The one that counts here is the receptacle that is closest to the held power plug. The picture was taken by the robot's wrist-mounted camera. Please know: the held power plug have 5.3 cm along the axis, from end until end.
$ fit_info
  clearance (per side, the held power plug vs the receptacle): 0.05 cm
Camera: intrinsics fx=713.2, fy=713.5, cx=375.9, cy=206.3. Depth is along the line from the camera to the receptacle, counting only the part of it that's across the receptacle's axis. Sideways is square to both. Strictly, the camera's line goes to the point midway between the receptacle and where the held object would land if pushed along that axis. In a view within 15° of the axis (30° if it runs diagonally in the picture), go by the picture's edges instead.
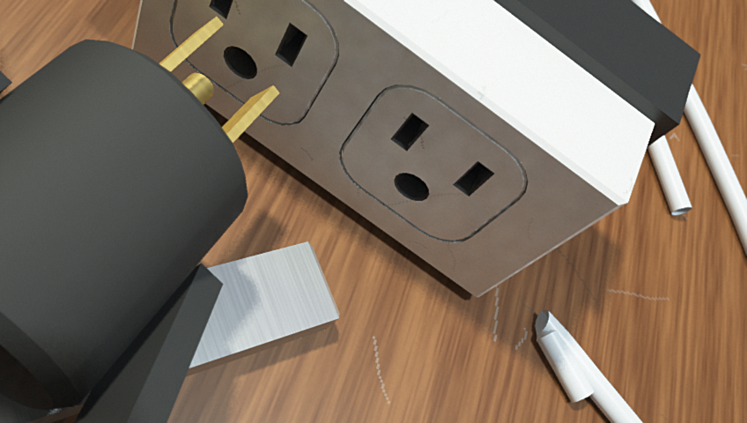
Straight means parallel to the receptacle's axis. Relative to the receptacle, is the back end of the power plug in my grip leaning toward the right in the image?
No

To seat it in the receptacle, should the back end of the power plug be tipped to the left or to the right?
right

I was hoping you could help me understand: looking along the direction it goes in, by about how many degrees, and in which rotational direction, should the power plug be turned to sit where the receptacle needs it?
22° counterclockwise

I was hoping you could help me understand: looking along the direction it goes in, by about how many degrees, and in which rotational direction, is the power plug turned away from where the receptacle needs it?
22° clockwise

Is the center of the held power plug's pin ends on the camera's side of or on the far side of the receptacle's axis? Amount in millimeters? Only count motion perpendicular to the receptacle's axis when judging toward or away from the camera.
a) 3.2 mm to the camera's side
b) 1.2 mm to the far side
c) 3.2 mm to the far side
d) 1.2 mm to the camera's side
b

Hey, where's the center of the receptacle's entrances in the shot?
(249, 41)

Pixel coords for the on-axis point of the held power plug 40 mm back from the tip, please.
(32, 252)

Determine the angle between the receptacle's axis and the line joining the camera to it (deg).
51°

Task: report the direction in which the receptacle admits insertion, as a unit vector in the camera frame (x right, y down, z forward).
[0.44, -0.69, 0.58]

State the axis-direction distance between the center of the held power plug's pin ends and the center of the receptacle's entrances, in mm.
7.3 mm

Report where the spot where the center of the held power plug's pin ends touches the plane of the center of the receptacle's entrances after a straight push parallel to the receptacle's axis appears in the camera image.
(247, 45)
